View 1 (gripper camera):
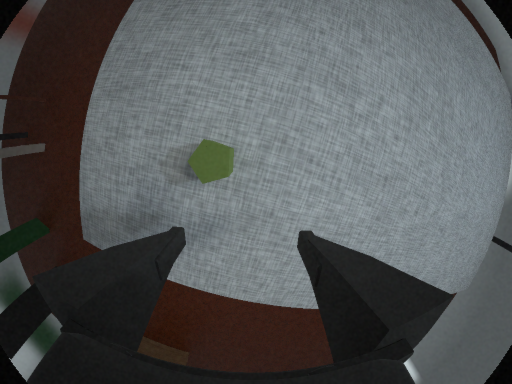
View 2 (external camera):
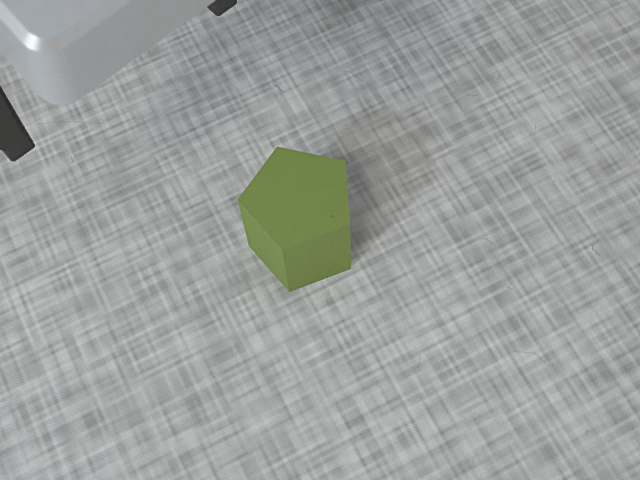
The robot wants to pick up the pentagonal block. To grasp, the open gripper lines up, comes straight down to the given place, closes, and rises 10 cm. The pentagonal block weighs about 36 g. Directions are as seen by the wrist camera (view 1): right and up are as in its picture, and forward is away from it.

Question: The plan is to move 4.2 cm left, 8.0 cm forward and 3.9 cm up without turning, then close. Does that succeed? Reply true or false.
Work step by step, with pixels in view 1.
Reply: Open fingertips: (176, 178) and (237, 179)
Their height above the table: 1.8 cm
Way in: clear.
The fingers overlap it by 2.0 cm from their tips.
Width at the pads: 2.4 cm
Once gripped, the pads press on it about 20° from head-on.
Weight: about 36 g
Center of mass: (214, 160), 1.7 cm horizontally from the middle of where it's gripped
The pads can hold that.
Answer: true

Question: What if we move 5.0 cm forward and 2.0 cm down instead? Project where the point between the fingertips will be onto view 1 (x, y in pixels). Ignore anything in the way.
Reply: (245, 247)

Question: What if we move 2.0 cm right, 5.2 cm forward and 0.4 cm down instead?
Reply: (269, 227)
